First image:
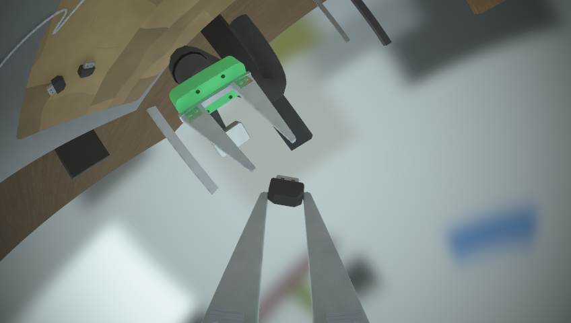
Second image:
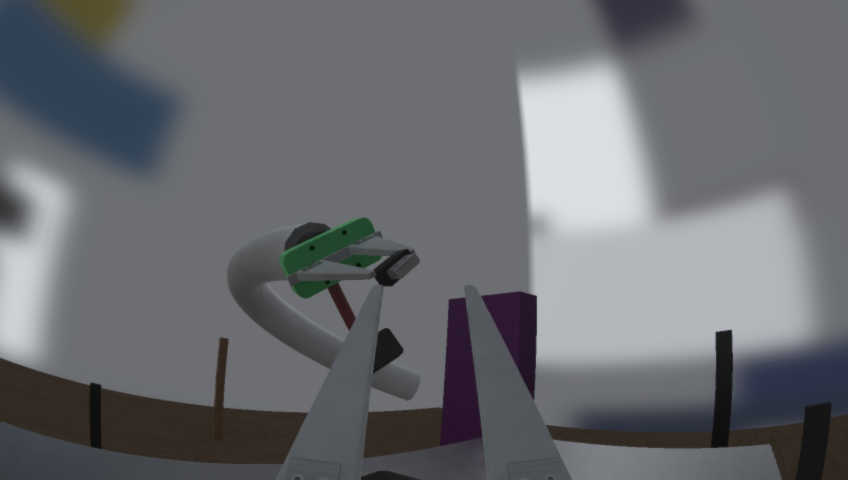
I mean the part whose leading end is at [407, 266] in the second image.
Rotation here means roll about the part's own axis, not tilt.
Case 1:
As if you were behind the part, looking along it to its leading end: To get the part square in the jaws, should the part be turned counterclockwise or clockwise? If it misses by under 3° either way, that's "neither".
Counterclockwise

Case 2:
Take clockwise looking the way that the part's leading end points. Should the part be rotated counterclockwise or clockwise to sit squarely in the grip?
Counterclockwise
